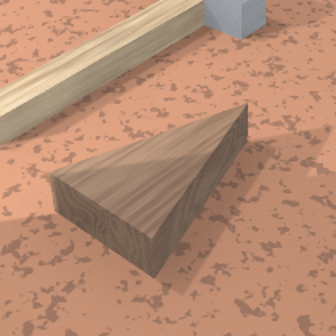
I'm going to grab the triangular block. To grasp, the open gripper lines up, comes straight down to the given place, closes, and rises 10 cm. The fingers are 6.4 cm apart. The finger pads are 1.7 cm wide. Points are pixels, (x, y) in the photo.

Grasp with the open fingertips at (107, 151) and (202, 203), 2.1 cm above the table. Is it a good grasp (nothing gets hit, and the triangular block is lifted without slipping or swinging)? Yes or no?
Yes
